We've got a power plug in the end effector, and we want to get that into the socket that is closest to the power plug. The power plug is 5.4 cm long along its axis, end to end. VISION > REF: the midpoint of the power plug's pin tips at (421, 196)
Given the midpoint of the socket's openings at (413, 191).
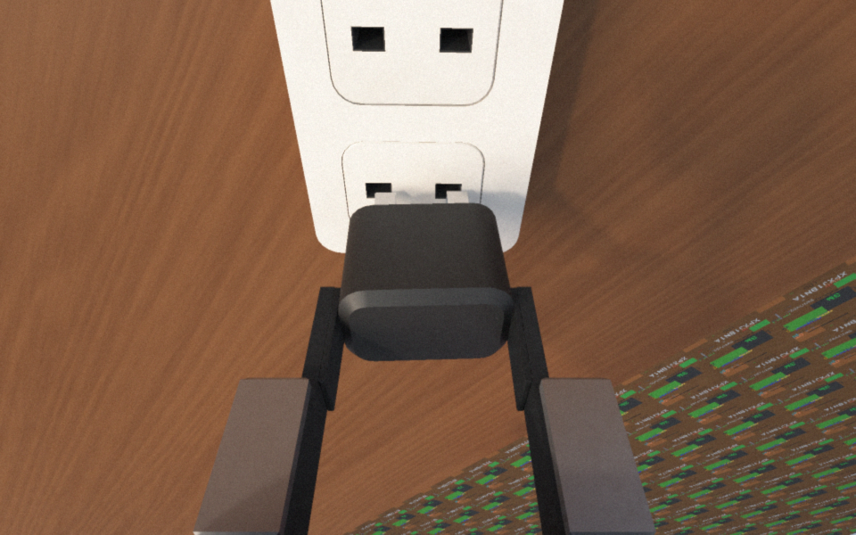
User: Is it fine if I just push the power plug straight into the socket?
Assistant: No. Move the power plug 2.5 mm left and 0.5 mm to the far side. Then guide it straight in.
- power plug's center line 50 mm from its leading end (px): (426, 321)
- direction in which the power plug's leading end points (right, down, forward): [-0.03, -0.70, 0.71]
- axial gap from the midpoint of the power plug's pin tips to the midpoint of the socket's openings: 3.4 mm
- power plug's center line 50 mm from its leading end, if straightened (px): (419, 321)
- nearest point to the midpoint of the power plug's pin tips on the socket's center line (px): (413, 197)
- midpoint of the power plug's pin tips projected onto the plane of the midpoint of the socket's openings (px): (421, 189)
